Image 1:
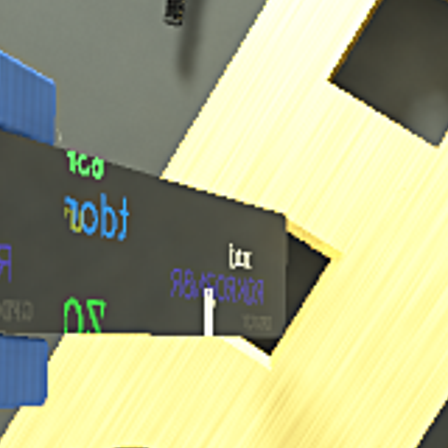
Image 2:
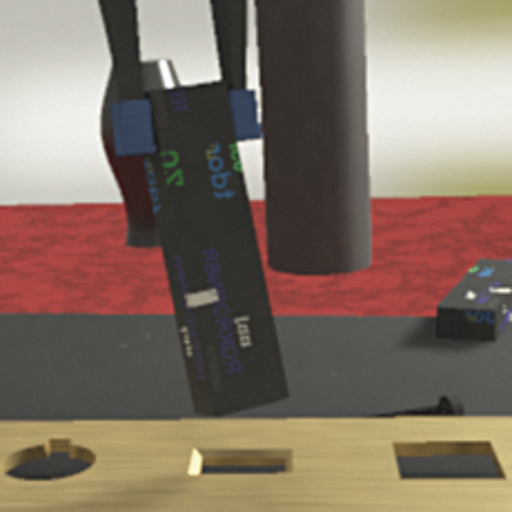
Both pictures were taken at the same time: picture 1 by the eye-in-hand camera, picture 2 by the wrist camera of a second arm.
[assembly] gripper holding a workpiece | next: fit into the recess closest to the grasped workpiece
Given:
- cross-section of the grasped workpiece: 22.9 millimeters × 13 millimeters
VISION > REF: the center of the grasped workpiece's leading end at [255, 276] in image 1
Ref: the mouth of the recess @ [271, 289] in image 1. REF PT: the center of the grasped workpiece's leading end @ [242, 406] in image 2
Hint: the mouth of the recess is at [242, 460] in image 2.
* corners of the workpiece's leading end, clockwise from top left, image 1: [227, 218], [286, 217], [283, 335], [225, 333]
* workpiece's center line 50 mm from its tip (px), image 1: [112, 255]
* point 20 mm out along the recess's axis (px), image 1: [252, 279]
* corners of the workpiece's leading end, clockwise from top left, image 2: [197, 414], [266, 396], [287, 398], [215, 417]
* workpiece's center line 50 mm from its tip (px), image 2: [205, 226]
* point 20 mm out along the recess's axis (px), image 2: [238, 391]
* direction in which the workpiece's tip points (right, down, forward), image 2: [0.20, 0.98, -0.01]
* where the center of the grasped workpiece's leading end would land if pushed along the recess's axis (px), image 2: [244, 459]
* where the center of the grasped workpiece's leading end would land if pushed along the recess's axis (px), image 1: [269, 284]
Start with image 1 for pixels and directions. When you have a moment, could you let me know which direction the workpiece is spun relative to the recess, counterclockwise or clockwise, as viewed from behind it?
Counterclockwise
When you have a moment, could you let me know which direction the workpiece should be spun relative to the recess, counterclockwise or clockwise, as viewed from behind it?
Clockwise
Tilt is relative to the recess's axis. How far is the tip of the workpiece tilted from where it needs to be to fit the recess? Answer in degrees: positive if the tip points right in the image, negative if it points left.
+14°
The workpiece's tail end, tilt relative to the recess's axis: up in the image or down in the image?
down
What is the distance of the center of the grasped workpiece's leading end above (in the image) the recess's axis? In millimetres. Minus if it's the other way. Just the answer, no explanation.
1
